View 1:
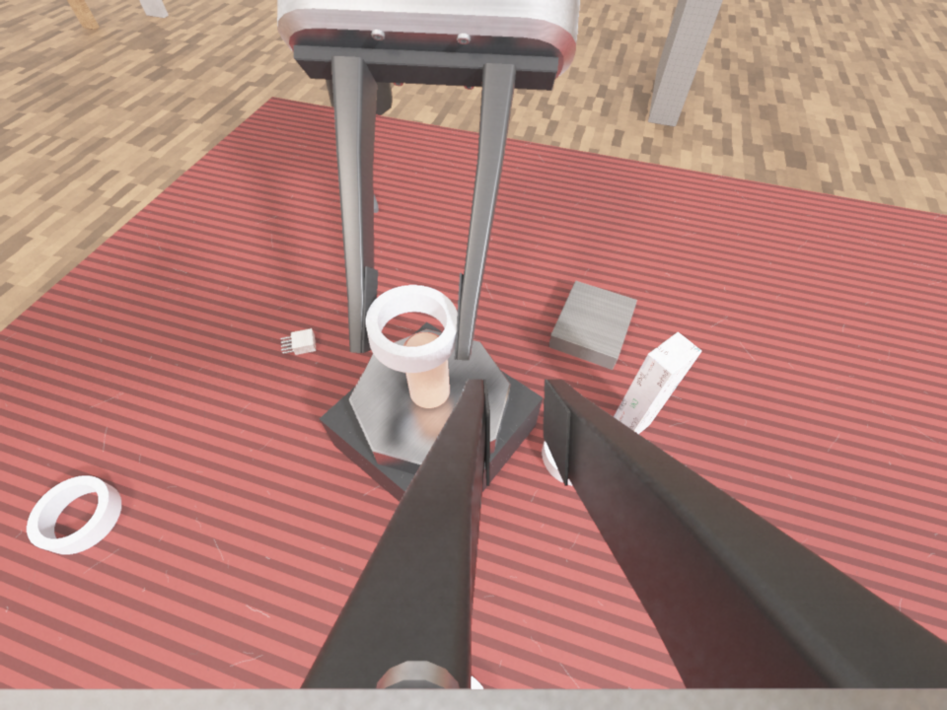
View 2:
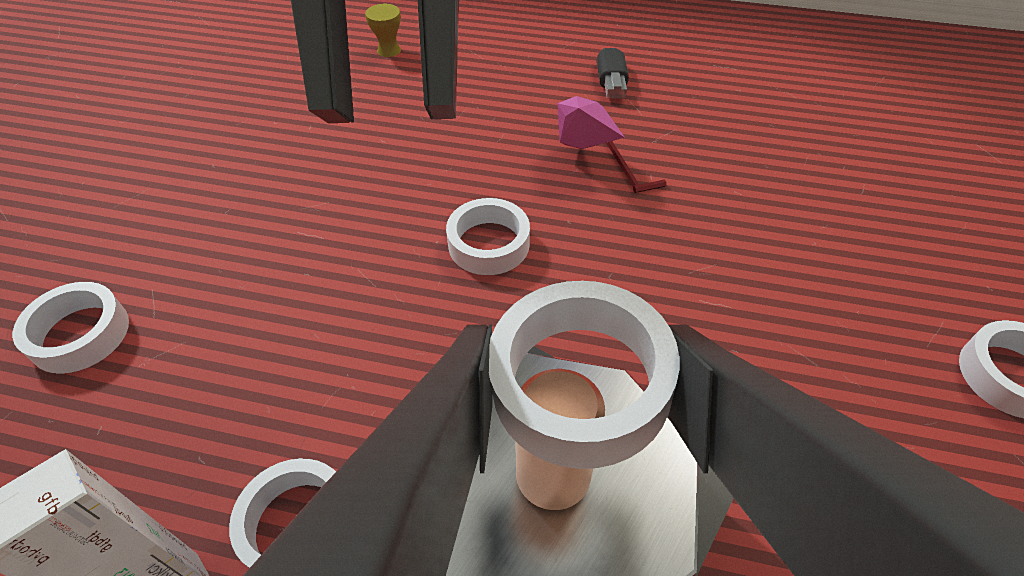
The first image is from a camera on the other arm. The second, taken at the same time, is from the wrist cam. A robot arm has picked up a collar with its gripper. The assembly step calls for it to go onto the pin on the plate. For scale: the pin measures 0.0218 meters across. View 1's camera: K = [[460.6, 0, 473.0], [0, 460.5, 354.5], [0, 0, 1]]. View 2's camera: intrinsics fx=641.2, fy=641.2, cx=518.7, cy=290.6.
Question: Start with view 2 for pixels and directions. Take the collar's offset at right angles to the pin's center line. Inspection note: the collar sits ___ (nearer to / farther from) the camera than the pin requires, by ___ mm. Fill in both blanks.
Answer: Farther from, 0.8 mm

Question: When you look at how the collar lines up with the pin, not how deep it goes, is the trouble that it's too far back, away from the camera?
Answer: Yes

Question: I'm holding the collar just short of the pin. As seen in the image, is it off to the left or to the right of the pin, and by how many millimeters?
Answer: To the right, 4.3 mm

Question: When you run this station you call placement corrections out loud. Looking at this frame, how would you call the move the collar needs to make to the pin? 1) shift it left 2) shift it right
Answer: 1

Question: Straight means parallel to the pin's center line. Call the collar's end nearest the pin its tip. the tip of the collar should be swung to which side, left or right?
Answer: left

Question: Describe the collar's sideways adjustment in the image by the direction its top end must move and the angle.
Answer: Right, 3.4°

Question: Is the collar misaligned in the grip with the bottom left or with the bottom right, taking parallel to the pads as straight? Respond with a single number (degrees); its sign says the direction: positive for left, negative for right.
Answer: -3.5
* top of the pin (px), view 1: [424, 347]
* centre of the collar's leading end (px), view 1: [413, 336]
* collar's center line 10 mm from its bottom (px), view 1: [412, 323]
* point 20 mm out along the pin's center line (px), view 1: [420, 320]
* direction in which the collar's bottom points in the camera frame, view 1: [-0.07, 0.57, 0.82]
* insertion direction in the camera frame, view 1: [-0.01, 0.58, 0.82]
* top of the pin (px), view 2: [560, 402]
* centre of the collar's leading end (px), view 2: [581, 384]
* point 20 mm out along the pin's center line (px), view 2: [565, 357]
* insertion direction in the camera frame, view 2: [0.00, 0.63, 0.78]
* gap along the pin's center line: 8.2 mm
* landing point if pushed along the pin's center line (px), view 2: [578, 402]
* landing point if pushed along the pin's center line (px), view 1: [415, 346]
